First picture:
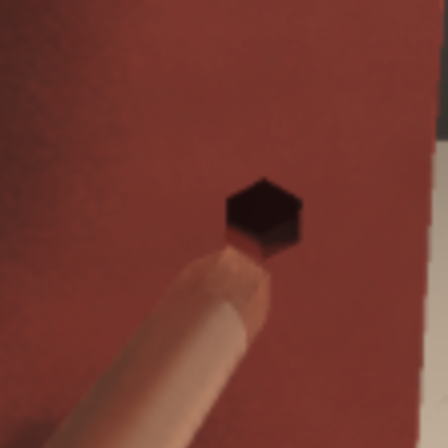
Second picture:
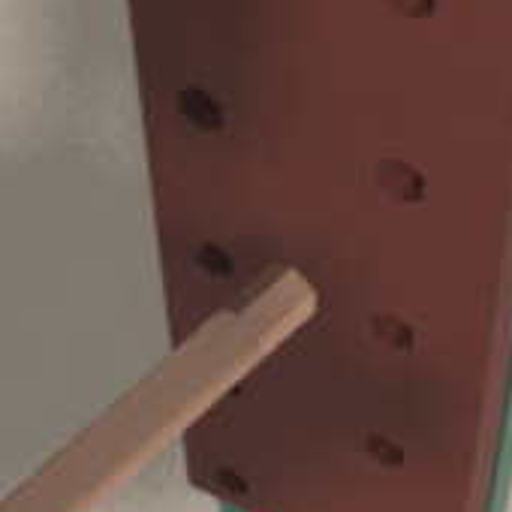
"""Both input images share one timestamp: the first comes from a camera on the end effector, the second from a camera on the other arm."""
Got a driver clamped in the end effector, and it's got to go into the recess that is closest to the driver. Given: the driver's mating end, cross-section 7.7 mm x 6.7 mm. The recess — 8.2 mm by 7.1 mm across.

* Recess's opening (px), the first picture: (263, 220)
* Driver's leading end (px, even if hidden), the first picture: (228, 288)
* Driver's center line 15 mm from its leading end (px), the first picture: (178, 360)
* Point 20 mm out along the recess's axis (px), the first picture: (269, 282)
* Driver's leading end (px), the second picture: (297, 284)
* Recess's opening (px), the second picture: (399, 181)
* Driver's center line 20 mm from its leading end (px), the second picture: (180, 388)
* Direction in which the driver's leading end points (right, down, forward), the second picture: [0.71, -0.60, 0.38]
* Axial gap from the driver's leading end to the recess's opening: 22 mm
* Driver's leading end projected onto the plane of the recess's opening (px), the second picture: (376, 172)
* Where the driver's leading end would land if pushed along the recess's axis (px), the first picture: (227, 219)
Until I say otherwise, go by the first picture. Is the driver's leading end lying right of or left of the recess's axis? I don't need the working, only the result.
Left
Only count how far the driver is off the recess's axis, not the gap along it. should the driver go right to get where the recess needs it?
yes
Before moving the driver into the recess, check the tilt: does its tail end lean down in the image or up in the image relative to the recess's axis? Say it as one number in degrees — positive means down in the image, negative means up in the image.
5
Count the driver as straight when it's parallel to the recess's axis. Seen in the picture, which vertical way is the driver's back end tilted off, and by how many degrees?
Down, 5°
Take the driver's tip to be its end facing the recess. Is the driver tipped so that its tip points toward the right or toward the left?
Its tip points toward the right.
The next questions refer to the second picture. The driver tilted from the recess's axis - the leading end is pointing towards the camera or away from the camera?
Towards
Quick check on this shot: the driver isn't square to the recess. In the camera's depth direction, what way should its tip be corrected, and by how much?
Away from the camera, 10°
